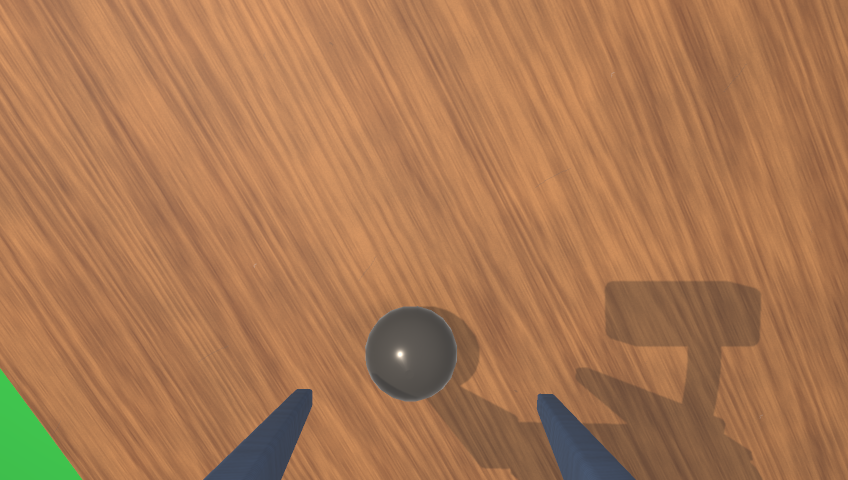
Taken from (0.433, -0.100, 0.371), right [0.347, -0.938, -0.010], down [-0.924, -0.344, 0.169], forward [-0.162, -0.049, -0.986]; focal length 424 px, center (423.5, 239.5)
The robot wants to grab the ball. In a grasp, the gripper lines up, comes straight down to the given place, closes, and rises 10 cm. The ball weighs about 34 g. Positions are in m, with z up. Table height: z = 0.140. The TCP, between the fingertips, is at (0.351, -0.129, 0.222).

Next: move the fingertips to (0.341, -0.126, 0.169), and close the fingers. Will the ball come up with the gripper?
Yes

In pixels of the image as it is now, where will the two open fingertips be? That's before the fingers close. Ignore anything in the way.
(328, 356) and (497, 359)

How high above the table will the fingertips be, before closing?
0.029 m
